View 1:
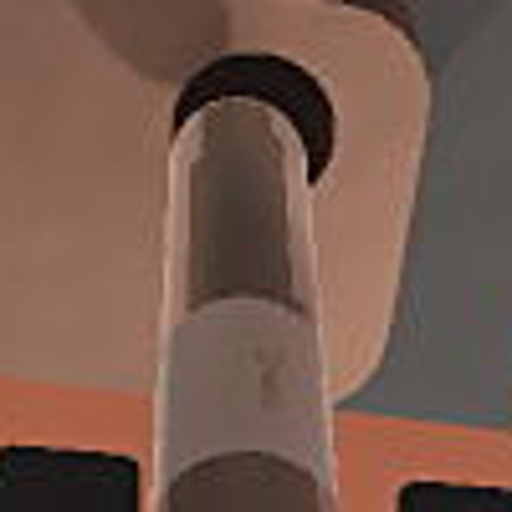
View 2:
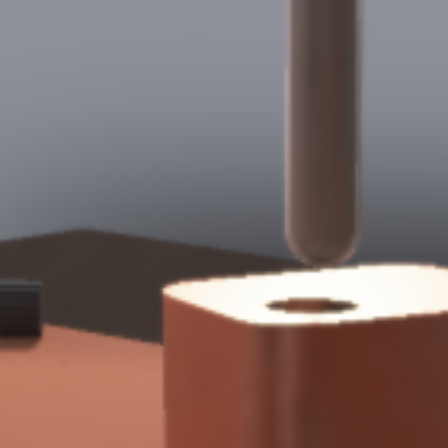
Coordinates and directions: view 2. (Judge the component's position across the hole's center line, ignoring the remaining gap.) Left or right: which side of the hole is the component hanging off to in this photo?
right
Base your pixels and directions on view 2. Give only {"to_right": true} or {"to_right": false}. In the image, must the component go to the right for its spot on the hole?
{"to_right": false}
